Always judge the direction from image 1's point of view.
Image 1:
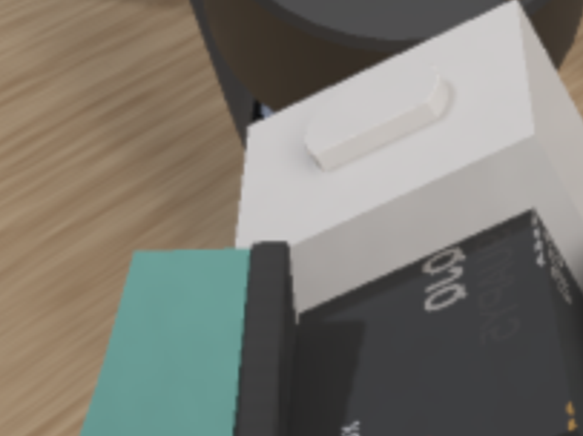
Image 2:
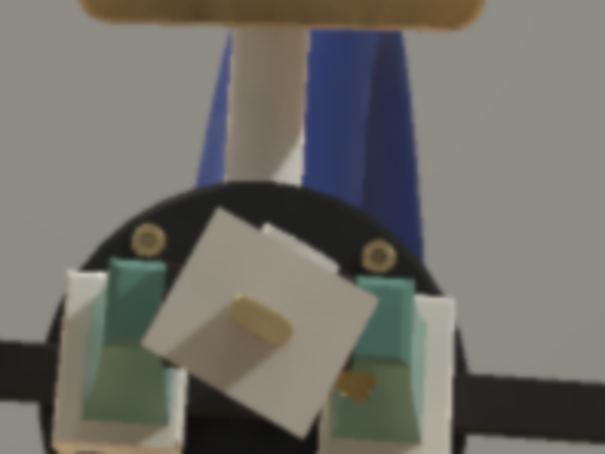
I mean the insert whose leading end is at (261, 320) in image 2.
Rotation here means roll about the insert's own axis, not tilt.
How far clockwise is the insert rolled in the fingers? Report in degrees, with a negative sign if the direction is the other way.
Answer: -25.7
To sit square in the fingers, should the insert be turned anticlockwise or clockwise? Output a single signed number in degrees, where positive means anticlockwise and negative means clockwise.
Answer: -25.7
